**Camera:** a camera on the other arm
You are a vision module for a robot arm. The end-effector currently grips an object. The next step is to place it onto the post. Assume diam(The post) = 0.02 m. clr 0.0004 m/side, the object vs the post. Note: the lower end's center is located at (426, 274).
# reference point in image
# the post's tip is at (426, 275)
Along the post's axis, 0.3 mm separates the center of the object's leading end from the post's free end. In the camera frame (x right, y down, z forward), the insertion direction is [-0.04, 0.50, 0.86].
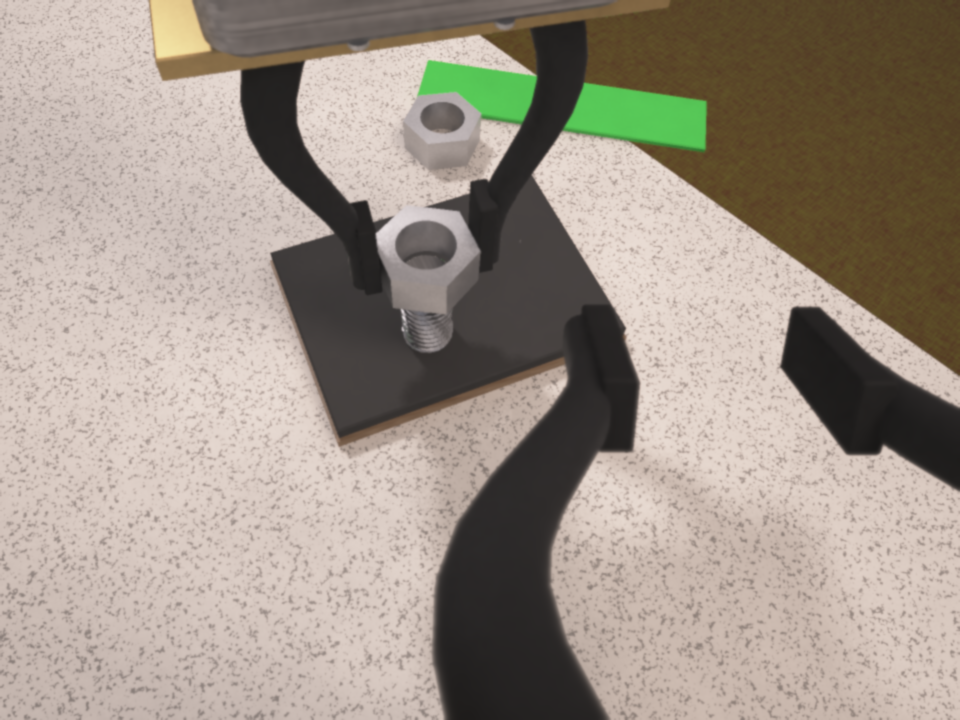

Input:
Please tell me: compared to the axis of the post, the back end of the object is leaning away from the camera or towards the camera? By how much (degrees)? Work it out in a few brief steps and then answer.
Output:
Lower end at (426, 274)
10 mm back along its center line: (426, 257)
If it were straight, that would be at (426, 257)
The difference has a component of 0.2 px towards the camera
At about 2.31 px/mm, that's 0.2 / 2.31 = 0.1 mm
Its back end leans asin(0.1 / 10) = 1° that way, so its lower end points away from the camera
Answer: 1° towards

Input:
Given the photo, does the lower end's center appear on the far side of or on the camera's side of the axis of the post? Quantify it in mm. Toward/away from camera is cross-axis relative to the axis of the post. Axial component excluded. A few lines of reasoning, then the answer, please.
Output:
Lower end at (426, 274), post at (426, 275)
Gap along the axis ≈ 0.3 mm
Pushed straight on, it lands at (426, 274)
Its miss has a component of 0.8 px away from the camera
Scale that way ≈ 2.27 px/mm
Offset = 0.8 / 2.27 = 0.4 mm
Answer: 0.4 mm to the far side

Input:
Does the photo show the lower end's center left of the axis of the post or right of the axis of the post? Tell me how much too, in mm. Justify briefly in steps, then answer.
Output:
Lower end at (426, 274), post at (426, 275)
Gap along the axis ≈ 0.3 mm
Pushed straight on, it lands at (426, 274)
Its miss has a component of 0.4 px right
Scale that way ≈ 2.81 px/mm
Offset = 0.4 / 2.81 = 0.1 mm
Answer: 0.1 mm right
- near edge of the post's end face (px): (426, 296)
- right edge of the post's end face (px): (451, 275)
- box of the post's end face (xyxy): [400, 255, 451, 296]
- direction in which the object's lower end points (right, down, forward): [-0.05, 0.50, 0.87]
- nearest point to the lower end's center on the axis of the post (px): (426, 275)
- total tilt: 0°
